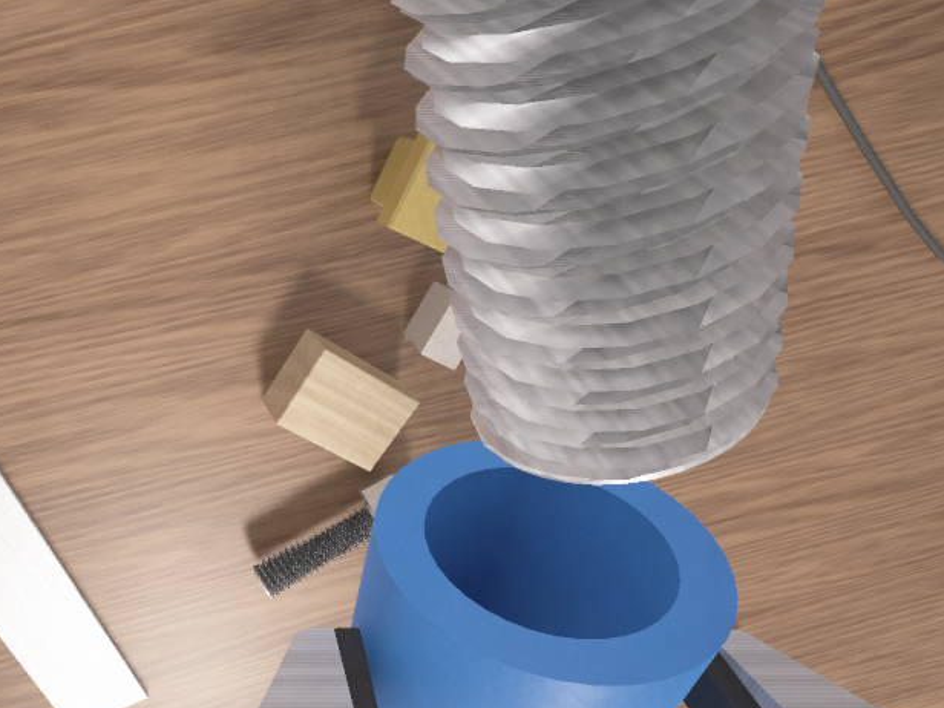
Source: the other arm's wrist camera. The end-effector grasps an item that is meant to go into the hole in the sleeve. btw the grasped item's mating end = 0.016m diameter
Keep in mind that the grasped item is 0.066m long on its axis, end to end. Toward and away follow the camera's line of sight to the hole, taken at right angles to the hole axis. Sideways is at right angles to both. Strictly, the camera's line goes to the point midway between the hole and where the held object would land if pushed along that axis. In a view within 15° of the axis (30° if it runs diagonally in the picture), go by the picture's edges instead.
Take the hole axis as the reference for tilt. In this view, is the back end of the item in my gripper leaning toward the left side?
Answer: Yes
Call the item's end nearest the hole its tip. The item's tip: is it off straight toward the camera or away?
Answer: Away, by 12°.
